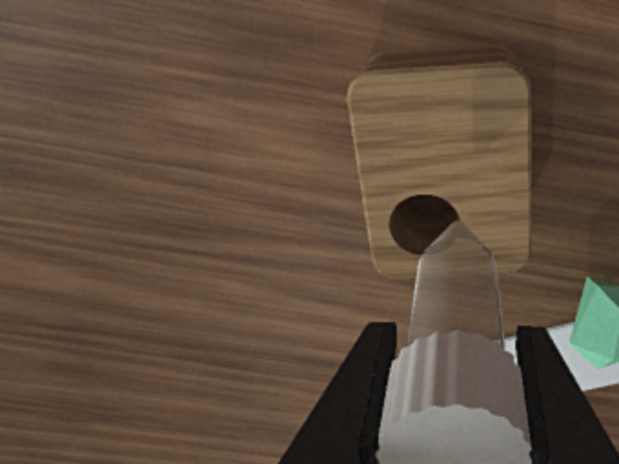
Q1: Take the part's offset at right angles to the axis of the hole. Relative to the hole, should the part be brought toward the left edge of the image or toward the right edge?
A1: It should be brought toward the left edge.

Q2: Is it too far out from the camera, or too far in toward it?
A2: Too far in toward the camera, 10 mm.
